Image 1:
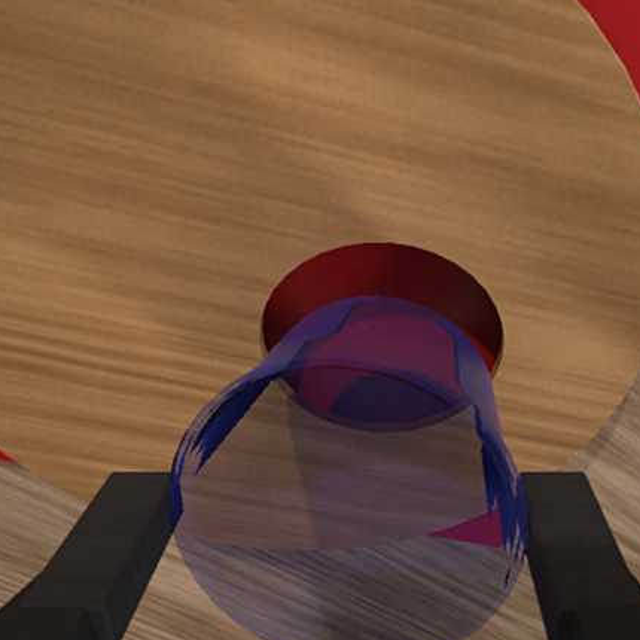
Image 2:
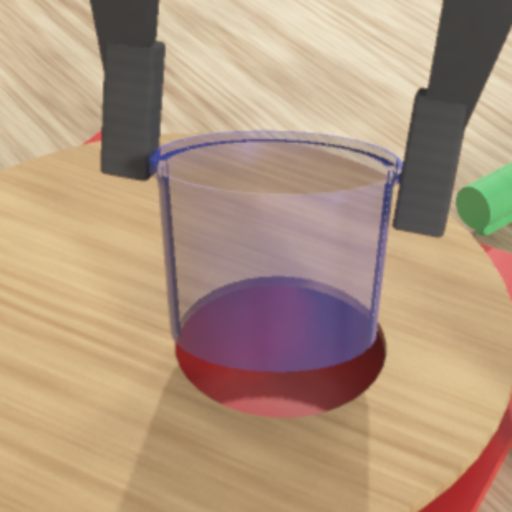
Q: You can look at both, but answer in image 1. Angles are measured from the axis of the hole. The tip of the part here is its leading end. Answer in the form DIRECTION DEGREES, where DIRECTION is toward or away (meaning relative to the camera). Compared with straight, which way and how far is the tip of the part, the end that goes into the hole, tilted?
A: away 17
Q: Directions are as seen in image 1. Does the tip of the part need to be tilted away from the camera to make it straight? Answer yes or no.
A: no
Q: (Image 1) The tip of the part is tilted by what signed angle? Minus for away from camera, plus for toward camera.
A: -17°
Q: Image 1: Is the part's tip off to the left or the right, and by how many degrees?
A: The right, 6°
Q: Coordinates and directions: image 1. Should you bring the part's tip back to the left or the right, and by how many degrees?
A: The left, 6°
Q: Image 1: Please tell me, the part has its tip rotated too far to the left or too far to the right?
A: Too far to the right.
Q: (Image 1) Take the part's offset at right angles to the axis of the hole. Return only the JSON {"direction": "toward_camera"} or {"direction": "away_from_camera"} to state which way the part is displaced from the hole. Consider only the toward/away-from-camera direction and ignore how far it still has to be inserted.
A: {"direction": "away_from_camera"}
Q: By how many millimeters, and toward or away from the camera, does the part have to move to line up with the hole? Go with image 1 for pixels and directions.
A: 7 mm toward the camera.
